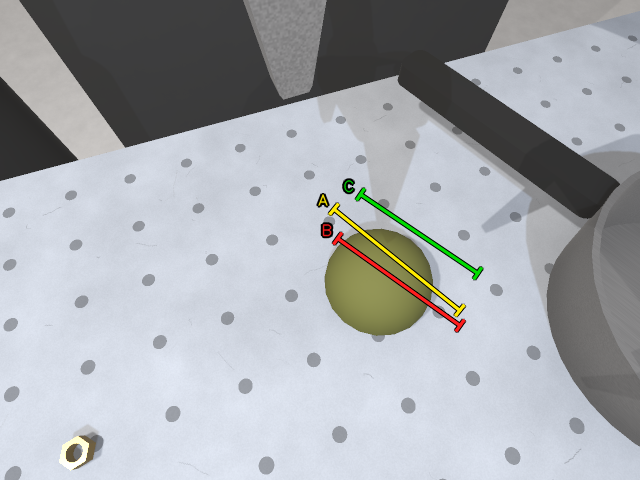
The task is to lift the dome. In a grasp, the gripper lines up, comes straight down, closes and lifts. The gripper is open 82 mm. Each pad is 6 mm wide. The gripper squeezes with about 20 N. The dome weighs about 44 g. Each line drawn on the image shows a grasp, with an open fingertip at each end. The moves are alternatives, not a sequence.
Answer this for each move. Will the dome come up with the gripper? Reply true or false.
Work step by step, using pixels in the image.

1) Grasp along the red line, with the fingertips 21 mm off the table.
Open fingertips: [337, 238] and [460, 325]
Way in: clear.
The fingers overlap it by 12 mm from their tips.
They meet a corner or a slope.
That's too steep for friction to hold.
Answer: false

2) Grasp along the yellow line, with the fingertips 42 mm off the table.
Open fingertips: [333, 209] and [459, 310]
Way in: clear.
Between the pads: nothing. They close 9 mm short of it.
Answer: false
